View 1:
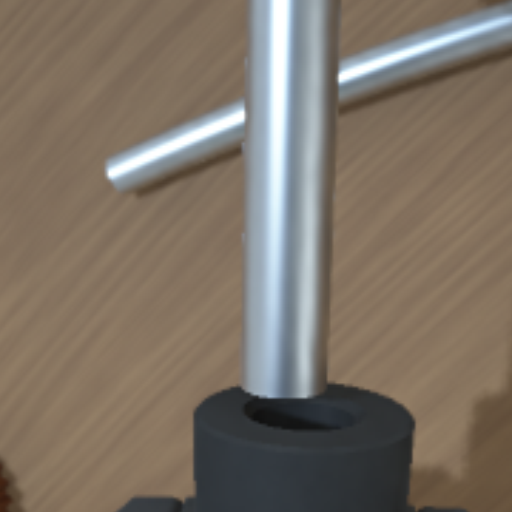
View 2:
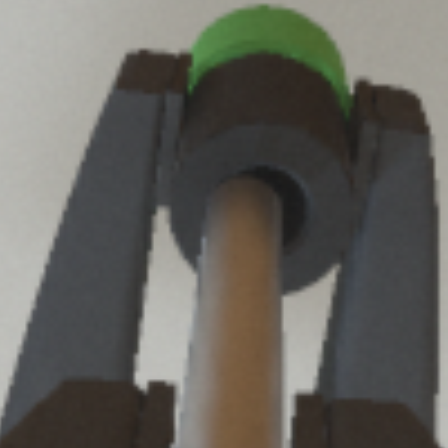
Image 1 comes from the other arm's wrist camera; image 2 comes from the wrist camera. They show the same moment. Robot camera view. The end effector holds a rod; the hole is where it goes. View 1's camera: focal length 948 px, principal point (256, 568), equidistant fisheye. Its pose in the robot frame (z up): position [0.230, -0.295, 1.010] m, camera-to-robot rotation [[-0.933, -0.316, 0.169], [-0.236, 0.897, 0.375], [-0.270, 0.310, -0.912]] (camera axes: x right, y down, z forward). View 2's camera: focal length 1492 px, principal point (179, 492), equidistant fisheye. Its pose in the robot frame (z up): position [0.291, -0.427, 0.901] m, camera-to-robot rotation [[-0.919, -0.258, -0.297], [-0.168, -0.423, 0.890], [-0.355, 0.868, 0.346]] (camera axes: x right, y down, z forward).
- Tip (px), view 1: (283, 385)
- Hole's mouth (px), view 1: (304, 410)
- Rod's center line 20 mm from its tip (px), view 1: (289, 164)
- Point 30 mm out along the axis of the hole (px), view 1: (315, 74)
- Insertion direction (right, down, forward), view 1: [-0.02, 0.88, 0.47]
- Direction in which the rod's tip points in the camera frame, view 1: [-0.02, 0.88, 0.47]
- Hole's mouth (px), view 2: (262, 211)
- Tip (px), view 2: (243, 212)
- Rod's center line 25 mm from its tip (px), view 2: (238, 302)
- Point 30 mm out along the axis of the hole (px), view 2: (259, 321)
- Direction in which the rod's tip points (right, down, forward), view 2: [0.06, -0.49, 0.87]
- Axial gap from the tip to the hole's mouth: 0.0022 m
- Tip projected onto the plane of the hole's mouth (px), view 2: (244, 205)
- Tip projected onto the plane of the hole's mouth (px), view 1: (283, 408)

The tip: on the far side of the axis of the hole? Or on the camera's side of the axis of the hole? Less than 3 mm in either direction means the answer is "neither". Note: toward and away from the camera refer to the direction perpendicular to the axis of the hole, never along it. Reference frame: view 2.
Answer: neither

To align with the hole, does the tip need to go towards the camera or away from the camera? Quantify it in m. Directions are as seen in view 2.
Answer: 0.0006 m away

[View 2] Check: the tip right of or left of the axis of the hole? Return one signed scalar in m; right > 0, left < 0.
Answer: -0.0019

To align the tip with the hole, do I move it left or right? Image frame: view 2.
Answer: Right

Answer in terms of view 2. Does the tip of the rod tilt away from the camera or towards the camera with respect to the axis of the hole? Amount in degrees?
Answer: 0.0°

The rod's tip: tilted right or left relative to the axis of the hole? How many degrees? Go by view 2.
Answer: 0.0°
